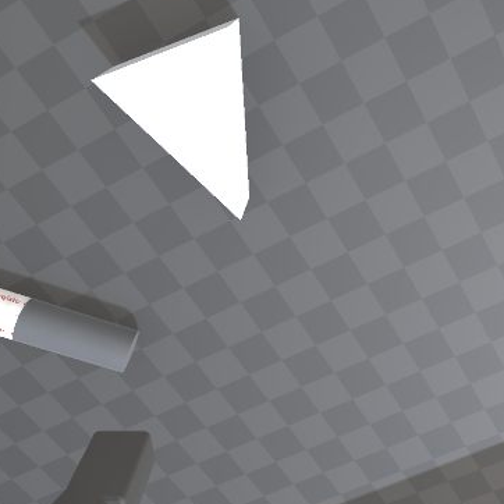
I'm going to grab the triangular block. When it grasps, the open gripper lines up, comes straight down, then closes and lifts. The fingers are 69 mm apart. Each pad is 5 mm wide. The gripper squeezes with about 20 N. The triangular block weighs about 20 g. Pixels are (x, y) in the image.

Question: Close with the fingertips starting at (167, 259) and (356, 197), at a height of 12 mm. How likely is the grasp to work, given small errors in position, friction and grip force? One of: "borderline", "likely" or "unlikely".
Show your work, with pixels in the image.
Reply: Way in: clear.
Between the pads: nothing. They close 5 mm to the side of it.
Answer: unlikely
